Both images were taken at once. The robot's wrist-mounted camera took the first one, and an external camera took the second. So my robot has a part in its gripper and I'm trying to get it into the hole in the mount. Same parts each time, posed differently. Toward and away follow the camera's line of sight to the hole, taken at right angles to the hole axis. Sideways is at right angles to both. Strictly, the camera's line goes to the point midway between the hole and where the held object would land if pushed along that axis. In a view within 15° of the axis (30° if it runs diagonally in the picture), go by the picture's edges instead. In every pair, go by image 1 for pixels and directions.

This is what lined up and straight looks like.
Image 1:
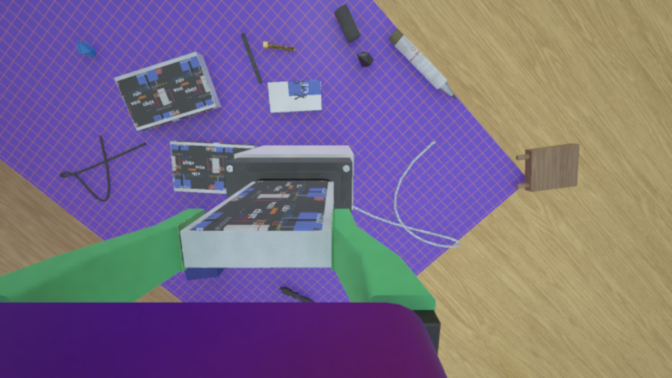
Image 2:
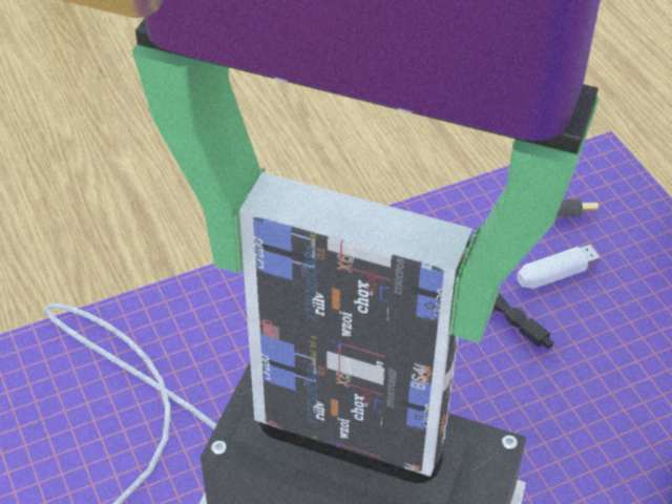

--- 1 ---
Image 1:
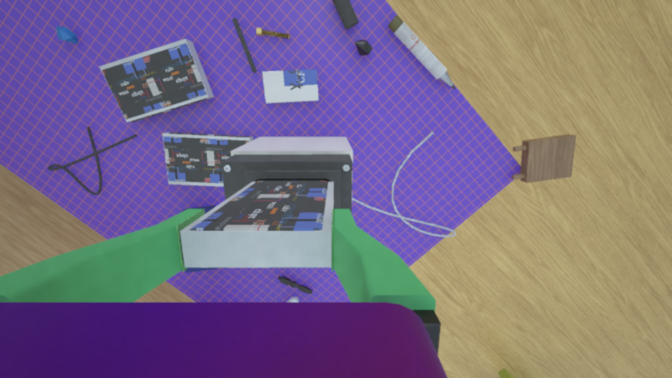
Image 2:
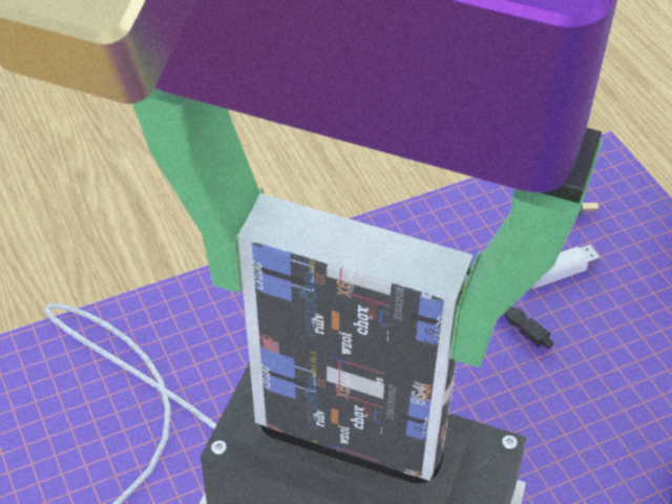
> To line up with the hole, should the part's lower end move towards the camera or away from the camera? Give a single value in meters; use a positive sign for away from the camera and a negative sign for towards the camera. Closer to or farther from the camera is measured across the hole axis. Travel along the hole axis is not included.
0.000

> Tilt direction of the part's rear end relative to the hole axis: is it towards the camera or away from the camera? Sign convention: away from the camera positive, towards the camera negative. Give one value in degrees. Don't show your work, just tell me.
-3
